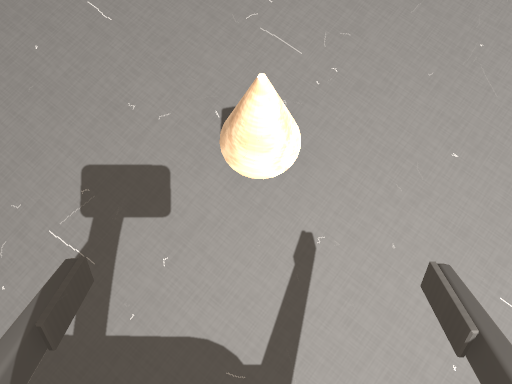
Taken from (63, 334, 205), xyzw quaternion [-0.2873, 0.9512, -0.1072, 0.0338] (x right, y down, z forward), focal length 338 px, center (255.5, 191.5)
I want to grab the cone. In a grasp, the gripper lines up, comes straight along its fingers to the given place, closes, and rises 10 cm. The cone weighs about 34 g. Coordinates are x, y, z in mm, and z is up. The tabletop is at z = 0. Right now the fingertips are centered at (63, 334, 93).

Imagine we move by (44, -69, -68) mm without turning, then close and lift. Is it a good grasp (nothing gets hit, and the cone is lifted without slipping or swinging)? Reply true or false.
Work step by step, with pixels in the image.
Open fingertips: (165, 123) and (353, 125)
Their height above the table: 24 mm
Way in: clear.
The fingers overlap it by 22 mm from their tips.
Width at the pads: 36 mm
Once gripped, the pads press on it about 25° from head-on.
Weight: about 34 g
Center of mass: (260, 127)
The pads can hold that.
Answer: true
